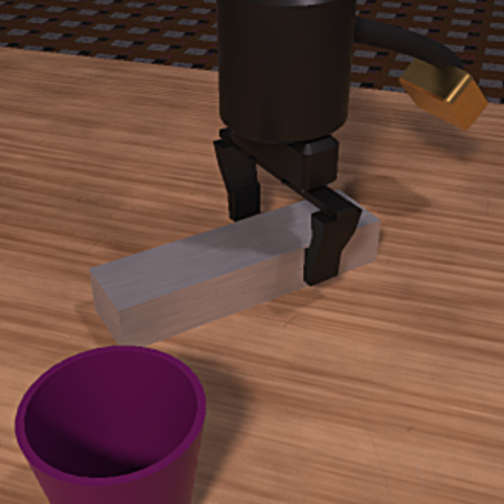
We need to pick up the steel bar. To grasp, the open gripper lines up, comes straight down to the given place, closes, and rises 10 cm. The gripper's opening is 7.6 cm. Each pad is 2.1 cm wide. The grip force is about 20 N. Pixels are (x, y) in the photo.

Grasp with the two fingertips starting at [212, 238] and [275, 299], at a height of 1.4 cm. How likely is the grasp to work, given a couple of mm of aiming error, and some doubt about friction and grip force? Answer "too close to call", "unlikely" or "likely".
too close to call
